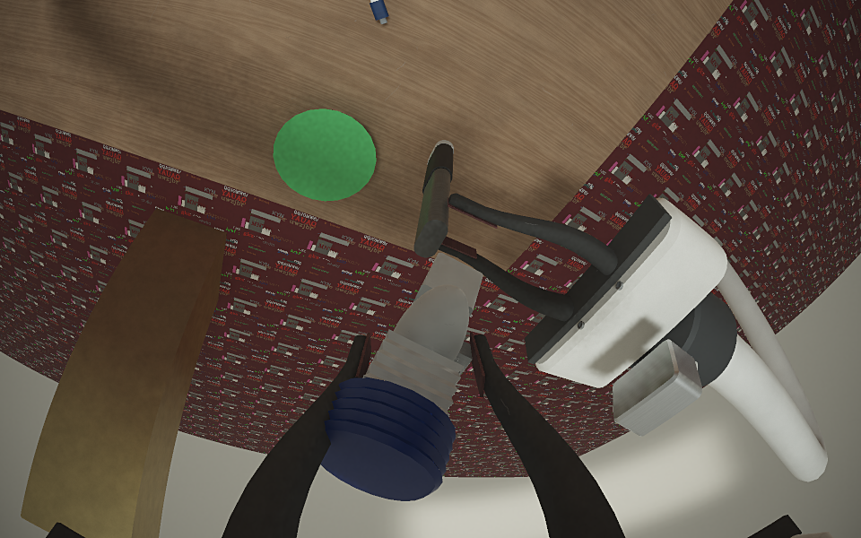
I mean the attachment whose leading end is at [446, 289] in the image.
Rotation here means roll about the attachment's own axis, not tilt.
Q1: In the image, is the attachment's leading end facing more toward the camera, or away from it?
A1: Away

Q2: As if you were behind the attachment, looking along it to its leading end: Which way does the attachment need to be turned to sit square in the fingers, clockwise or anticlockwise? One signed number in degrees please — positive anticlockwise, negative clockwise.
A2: 21.2
